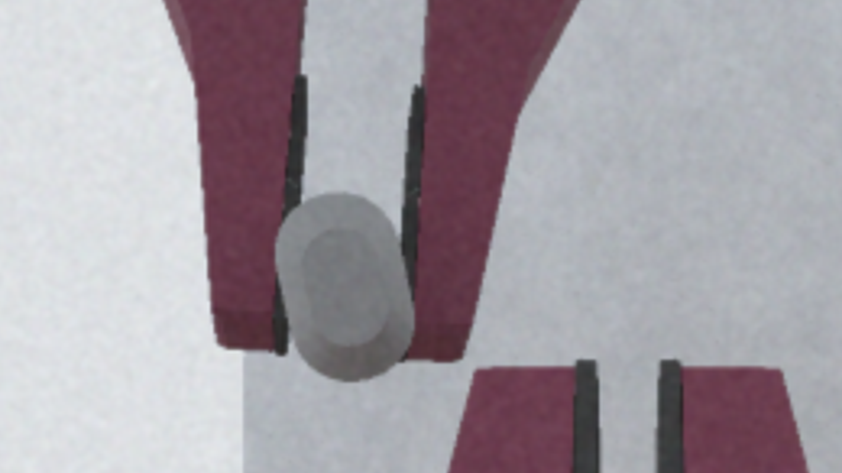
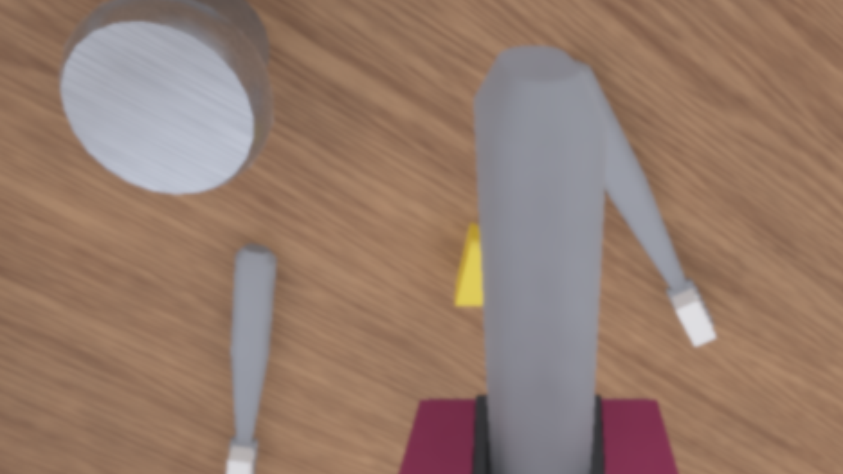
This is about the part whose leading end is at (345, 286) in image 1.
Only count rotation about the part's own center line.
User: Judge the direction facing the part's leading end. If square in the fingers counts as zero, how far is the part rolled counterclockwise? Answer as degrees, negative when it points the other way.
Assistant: 16

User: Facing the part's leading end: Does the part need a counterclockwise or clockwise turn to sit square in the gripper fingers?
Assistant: clockwise

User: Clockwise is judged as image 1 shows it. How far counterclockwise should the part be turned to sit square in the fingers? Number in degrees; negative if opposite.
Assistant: -16
